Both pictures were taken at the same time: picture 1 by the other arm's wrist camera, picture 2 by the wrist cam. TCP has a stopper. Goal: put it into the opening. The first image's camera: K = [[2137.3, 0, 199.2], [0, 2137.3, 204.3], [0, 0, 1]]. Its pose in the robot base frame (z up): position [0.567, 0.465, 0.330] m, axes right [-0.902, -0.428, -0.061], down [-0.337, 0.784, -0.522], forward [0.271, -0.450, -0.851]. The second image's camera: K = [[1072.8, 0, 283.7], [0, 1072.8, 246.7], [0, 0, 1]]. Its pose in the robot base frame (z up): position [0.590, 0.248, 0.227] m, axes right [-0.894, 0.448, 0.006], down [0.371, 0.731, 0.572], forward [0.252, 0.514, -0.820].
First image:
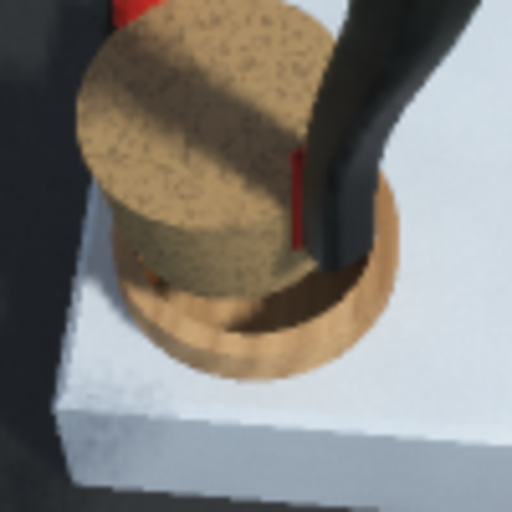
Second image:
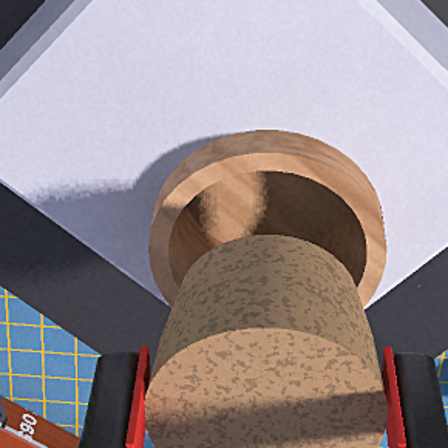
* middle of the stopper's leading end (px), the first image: (234,203)
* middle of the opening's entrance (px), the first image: (254,227)
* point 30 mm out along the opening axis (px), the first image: (244,100)
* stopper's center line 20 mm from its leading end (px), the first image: (219,121)
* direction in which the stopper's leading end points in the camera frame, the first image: [0.11, 0.50, 0.86]
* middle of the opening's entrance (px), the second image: (267,256)
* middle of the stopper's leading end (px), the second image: (268,306)
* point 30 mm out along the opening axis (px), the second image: (266,381)
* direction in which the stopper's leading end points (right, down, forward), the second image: [0.00, -0.61, 0.79]
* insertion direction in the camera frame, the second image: [-0.01, -0.57, 0.82]
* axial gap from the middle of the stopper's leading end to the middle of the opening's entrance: 9.3 mm
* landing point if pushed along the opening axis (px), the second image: (268,270)
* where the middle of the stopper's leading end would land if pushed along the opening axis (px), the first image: (238,240)
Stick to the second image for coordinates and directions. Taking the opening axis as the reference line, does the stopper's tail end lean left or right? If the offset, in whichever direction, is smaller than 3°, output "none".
none
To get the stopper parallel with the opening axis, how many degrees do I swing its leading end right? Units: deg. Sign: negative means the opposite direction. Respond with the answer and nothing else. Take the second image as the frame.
-0.5
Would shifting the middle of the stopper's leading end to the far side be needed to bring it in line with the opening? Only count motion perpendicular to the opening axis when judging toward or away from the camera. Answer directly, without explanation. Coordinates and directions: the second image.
no
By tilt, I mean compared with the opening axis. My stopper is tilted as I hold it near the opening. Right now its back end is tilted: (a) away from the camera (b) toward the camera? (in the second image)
a
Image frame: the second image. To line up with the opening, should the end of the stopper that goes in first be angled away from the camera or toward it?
away
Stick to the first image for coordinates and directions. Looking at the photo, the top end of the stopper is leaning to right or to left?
left
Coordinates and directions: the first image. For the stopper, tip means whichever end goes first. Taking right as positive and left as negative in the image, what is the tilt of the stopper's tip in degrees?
2.8°
